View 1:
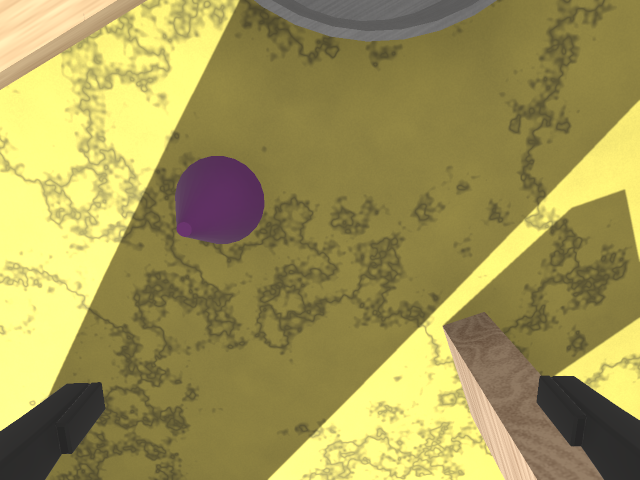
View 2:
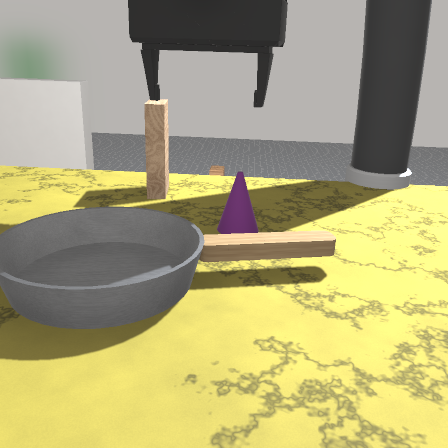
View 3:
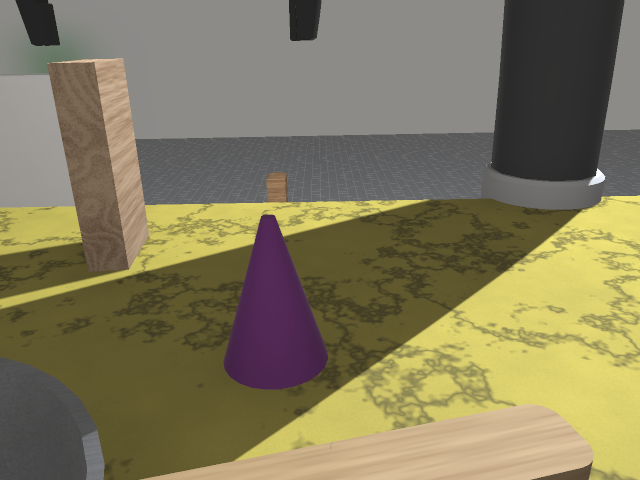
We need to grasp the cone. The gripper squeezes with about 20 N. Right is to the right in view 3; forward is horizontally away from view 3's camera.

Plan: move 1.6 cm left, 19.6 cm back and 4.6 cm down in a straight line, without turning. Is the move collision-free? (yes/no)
yes
